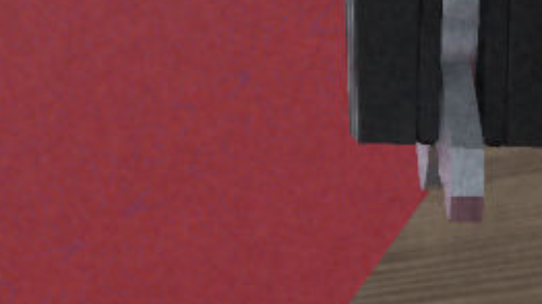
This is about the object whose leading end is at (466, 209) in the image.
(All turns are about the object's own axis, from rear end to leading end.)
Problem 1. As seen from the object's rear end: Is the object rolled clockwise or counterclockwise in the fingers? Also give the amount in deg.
0°
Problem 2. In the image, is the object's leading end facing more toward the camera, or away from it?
Toward
